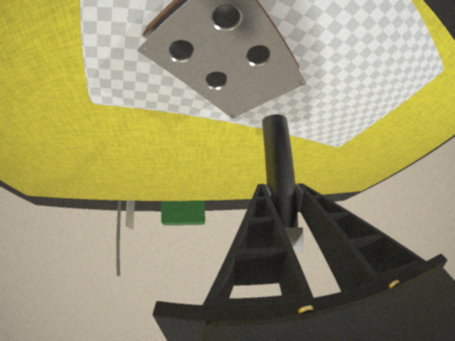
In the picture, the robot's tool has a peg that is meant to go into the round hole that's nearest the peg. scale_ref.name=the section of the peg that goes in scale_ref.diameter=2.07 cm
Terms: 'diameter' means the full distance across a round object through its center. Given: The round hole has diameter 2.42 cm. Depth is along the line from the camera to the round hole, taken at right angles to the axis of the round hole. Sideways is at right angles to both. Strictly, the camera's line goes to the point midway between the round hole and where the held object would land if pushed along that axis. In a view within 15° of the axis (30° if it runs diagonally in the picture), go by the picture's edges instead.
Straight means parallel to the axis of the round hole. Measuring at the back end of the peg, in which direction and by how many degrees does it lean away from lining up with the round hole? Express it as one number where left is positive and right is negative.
+6°
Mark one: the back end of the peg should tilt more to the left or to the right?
right
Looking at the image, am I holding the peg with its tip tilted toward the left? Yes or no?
No
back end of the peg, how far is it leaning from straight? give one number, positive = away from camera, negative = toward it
+3°
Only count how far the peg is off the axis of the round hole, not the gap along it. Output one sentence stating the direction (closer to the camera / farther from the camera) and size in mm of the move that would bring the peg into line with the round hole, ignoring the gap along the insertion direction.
Move it 8.1 mm closer to the camera.
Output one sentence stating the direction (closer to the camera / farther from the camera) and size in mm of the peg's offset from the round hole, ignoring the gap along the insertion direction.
The peg is 8.1 mm farther from the camera.
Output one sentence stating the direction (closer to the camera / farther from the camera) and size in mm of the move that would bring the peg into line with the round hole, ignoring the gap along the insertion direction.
Move it 8.1 mm closer to the camera.
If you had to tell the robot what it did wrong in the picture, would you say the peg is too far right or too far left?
I'd say it's too far left.
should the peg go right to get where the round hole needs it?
yes
